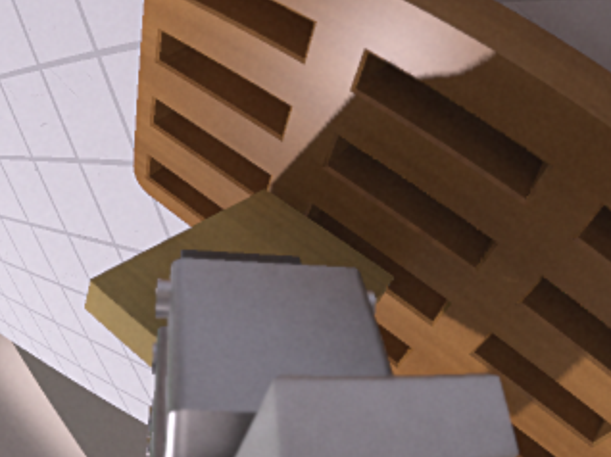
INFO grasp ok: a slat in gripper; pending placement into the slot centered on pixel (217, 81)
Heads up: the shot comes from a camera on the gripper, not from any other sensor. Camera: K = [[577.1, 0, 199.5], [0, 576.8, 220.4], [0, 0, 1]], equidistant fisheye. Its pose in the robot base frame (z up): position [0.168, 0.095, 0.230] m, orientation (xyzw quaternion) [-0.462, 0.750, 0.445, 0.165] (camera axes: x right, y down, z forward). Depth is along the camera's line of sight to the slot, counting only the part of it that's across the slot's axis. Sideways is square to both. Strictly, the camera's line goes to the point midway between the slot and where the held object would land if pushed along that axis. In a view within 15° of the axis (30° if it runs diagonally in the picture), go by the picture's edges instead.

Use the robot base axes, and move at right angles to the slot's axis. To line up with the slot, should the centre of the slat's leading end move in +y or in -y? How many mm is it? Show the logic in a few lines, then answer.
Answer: Move down in the image ≈ -42.1 mm, along [-0.98, -0.19, 0.00]
Move away from the camera ≈ -2.8 mm, along [-0.19, 0.98, 0.00]
y: -42.1 × -0.19 + -2.8 × 0.98 = 5.3 mm
Answer: +y, 5.3 mm
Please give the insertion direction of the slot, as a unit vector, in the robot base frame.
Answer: [0.00, 0.00, -1.00]
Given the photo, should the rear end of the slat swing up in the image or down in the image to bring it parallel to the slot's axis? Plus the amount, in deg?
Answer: Down, 7 degrees
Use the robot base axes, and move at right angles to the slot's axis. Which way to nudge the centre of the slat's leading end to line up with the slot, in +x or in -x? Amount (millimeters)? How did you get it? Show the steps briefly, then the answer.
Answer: Move down in the image ≈ -42.1 mm, along [-0.98, -0.19, 0.00]
Move away from the camera ≈ -2.8 mm, along [-0.19, 0.98, 0.00]
x: -42.1 × -0.98 + -2.8 × -0.19 = 41.8 mm
Answer: +x, 41.8 mm
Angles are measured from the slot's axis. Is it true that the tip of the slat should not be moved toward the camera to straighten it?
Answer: No
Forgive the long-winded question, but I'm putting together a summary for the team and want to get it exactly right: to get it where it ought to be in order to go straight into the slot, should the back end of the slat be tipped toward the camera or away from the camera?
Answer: Away
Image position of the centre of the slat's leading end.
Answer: (322, 243)
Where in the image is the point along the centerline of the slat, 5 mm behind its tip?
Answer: (312, 251)
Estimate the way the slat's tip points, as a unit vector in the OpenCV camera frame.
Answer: [0.60, -0.31, 0.74]
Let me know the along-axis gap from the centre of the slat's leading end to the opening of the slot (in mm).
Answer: 2.4 mm
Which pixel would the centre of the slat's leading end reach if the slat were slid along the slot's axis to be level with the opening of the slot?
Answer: (327, 237)
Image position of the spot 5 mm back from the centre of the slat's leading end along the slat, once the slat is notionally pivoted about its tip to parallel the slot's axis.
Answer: (309, 255)
